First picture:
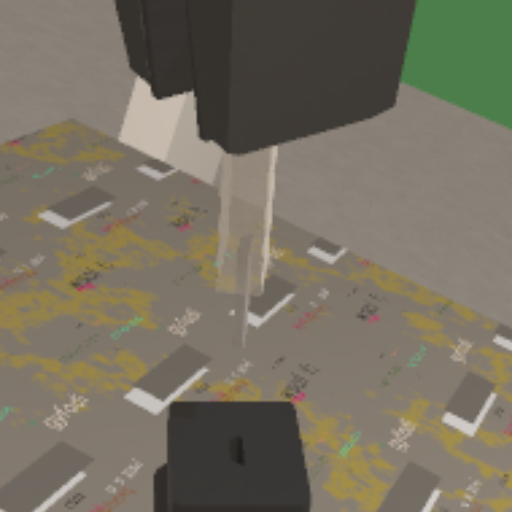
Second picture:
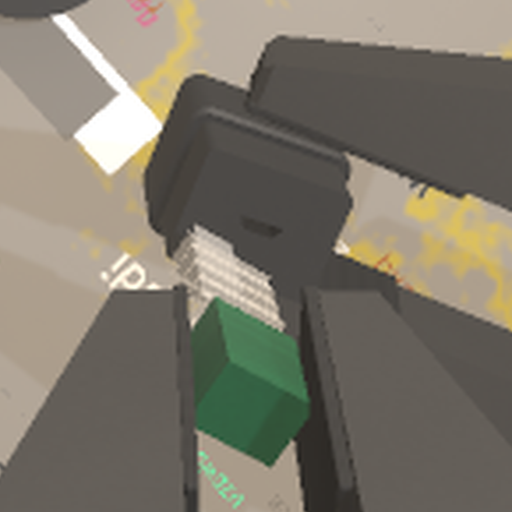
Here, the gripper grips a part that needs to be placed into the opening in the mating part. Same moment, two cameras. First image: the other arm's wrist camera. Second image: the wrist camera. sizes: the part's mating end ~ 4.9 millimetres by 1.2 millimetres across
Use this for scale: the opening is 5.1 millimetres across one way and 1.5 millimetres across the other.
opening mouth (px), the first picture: [236, 450]
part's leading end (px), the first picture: [239, 339]
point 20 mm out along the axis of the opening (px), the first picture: [246, 292]
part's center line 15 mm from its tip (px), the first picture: [246, 216]
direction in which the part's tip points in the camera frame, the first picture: [0.00, 0.81, 0.59]
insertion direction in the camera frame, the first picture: [0.00, 0.81, 0.59]
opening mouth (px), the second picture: [259, 228]
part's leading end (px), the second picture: [209, 238]
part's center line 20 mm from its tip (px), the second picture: [228, 320]
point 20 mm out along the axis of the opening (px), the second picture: [283, 303]
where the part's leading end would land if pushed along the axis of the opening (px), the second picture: [202, 205]
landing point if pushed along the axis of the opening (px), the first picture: [234, 410]
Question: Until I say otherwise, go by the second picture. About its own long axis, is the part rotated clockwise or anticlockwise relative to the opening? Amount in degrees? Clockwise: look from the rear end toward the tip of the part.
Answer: clockwise, 10.5°
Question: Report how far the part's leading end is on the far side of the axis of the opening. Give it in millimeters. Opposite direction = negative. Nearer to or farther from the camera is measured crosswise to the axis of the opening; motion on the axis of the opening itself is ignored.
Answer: -5
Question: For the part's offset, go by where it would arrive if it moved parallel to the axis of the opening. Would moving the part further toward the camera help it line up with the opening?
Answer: No
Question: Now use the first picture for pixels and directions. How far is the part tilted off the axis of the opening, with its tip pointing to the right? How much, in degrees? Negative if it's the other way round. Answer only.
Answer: 0.0
